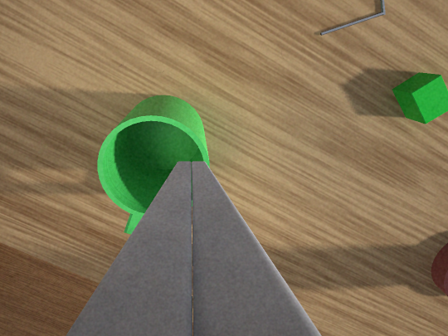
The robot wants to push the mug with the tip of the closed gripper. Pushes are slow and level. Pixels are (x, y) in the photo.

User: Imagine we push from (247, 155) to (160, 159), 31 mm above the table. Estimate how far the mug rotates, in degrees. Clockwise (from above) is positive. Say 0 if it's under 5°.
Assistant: 15
